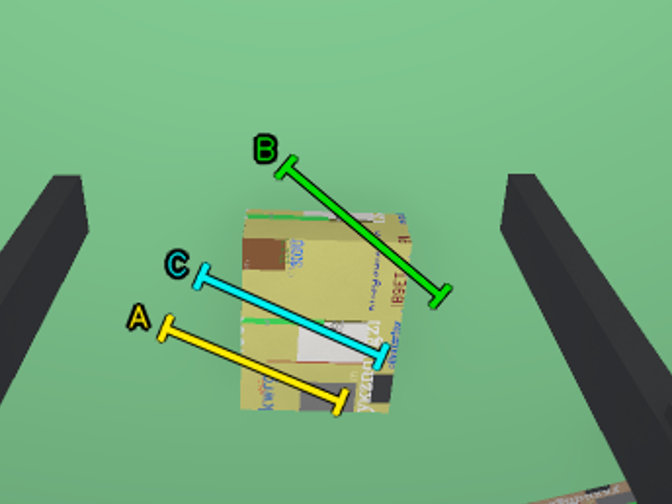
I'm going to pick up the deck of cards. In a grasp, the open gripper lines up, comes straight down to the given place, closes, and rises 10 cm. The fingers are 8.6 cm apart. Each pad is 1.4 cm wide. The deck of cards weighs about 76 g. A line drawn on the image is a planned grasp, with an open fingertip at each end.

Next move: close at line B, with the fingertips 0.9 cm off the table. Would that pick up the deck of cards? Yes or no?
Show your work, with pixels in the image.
Open fingertips: (286, 167) and (440, 296)
Way in: clear.
The fingers overlap it by 0.9 cm from their tips.
They meet a corner or a slope.
That's too steep for friction to hold.
Answer: No
